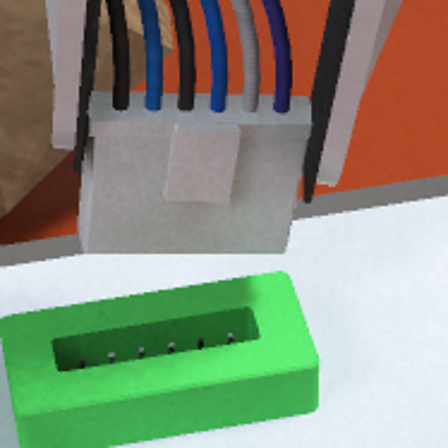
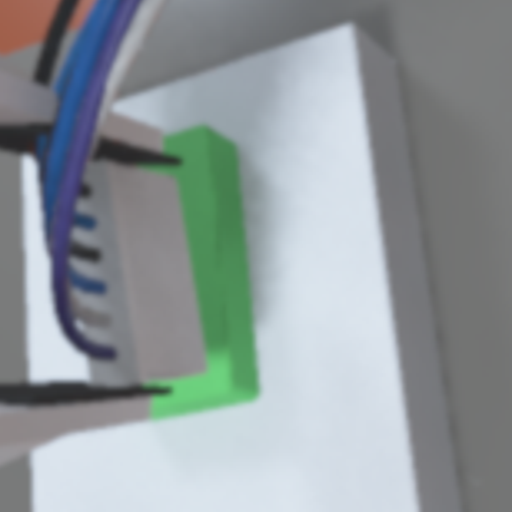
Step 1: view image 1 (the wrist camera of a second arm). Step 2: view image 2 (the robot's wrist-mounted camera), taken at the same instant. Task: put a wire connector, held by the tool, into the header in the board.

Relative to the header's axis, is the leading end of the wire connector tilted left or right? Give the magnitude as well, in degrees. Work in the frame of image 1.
left, 10.2°

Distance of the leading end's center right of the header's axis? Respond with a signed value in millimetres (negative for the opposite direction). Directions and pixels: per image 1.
5

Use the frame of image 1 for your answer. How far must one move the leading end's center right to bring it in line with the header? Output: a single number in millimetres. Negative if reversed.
-5

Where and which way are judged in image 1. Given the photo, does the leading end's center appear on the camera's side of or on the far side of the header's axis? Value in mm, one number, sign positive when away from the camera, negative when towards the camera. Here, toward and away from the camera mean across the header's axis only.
8

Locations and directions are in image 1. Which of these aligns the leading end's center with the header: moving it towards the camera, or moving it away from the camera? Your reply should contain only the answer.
towards

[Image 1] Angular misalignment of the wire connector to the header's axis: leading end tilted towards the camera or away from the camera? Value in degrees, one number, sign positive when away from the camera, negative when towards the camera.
-3.9

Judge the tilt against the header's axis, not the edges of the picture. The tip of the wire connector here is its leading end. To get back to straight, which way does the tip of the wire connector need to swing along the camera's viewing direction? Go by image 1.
Away from the camera

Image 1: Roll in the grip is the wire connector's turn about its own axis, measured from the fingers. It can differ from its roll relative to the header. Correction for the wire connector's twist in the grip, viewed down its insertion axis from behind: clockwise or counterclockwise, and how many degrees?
Clockwise 13.2°

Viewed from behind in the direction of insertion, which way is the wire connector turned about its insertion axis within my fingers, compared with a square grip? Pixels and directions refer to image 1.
Anticlockwise
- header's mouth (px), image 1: (155, 339)
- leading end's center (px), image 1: (182, 240)
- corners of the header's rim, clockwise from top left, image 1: (50, 338), (251, 306), (261, 339), (57, 372)
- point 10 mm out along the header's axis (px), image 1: (151, 281)
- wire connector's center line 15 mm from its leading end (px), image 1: (196, 141)
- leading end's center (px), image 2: (172, 277)
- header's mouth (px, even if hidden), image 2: (160, 266)
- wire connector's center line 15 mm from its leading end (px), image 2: (117, 273)
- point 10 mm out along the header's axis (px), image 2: (122, 251)
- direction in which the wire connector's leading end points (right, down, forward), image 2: [0.44, 0.10, 0.89]
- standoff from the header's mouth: 10 mm
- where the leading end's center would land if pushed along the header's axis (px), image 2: (207, 291)
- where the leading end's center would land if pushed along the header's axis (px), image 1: (185, 296)

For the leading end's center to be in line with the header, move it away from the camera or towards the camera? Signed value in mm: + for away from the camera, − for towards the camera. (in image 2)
10

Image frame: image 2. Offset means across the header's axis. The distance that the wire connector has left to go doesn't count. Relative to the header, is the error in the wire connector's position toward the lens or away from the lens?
Toward the lens
